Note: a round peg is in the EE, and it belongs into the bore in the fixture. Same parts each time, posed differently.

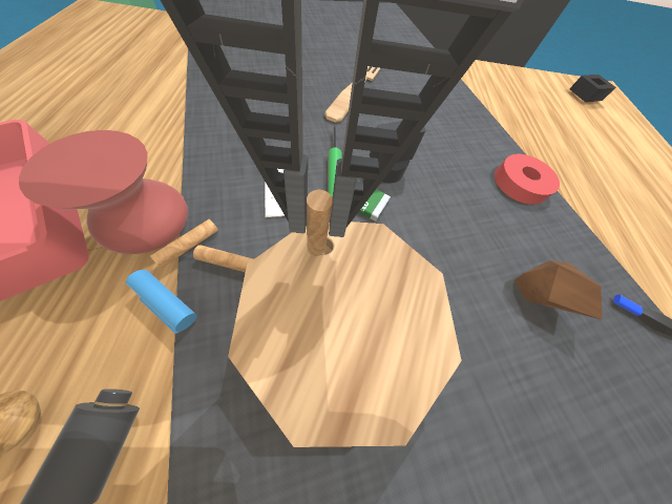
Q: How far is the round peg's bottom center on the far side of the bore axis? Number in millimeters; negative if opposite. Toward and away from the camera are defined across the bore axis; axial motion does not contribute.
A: -2.5
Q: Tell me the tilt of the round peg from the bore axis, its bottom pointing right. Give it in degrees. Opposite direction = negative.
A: -1
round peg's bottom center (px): x=316, y=247
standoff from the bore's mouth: 2.2 mm

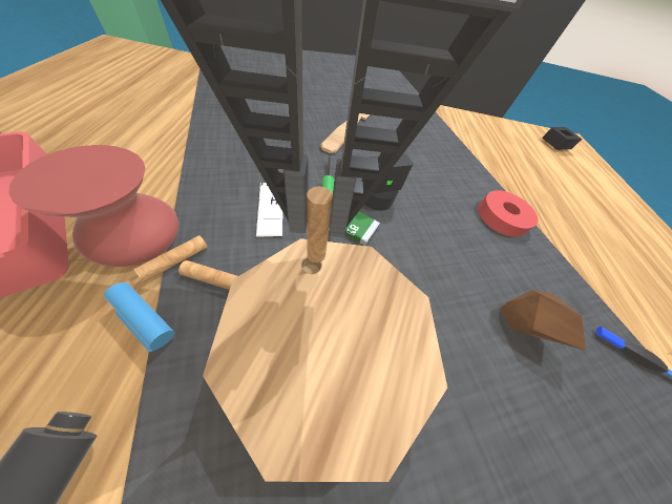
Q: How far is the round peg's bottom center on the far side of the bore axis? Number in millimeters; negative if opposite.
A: +0.8
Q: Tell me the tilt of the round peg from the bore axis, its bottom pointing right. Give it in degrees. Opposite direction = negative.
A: +3
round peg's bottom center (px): x=316, y=254
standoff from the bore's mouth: 7.5 mm

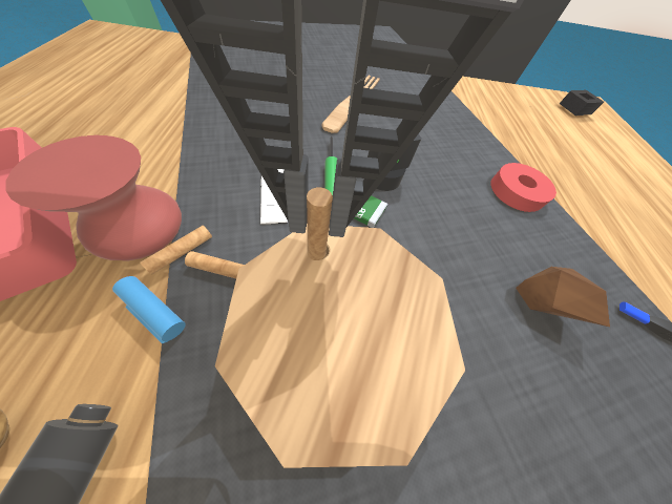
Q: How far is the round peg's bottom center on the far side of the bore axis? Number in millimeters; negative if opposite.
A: -1.5
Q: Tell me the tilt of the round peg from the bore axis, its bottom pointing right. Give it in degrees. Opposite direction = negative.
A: 0
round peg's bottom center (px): x=316, y=252
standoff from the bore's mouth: 0.1 mm

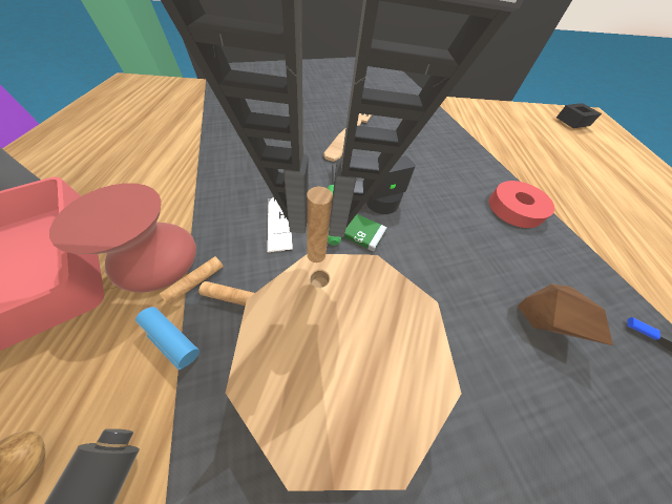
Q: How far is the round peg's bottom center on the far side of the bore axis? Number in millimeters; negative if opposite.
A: +4.1
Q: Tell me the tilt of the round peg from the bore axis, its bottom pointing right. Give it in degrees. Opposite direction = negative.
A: -4
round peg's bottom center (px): x=316, y=254
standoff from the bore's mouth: 14.3 mm

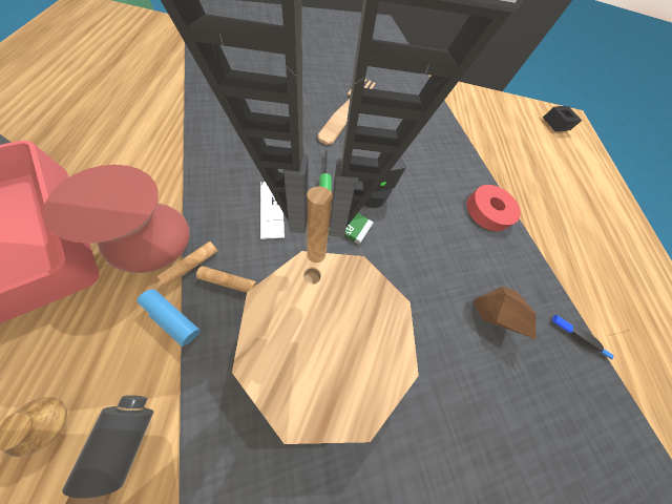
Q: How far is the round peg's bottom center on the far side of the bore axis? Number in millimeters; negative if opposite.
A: +0.3
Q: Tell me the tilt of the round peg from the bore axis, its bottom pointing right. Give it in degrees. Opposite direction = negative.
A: +4
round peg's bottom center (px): x=316, y=254
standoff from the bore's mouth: 27.2 mm

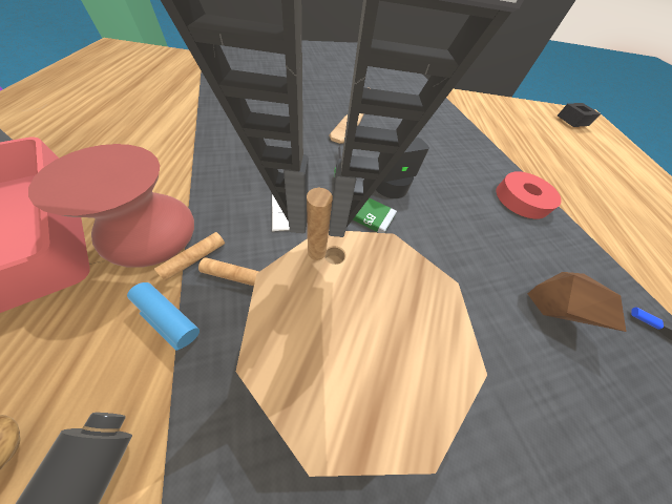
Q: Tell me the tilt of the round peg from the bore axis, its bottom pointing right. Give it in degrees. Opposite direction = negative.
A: 0
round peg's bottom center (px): x=316, y=252
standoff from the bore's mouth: 1.2 mm

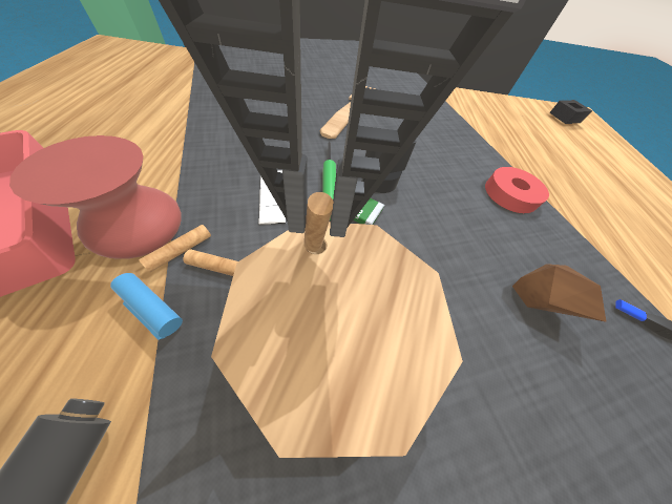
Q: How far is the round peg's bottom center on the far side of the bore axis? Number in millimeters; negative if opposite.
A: +0.1
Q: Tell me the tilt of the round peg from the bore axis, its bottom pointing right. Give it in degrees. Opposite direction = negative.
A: -3
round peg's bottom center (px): x=313, y=243
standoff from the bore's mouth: 1.2 mm

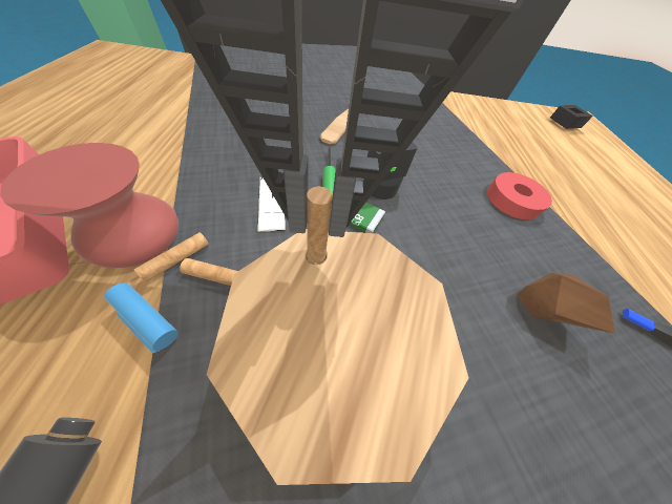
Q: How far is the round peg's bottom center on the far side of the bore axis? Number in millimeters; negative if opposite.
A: 0.0
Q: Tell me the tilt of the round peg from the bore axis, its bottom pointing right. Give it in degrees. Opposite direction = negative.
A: 0
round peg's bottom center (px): x=316, y=254
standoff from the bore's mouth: 0.1 mm
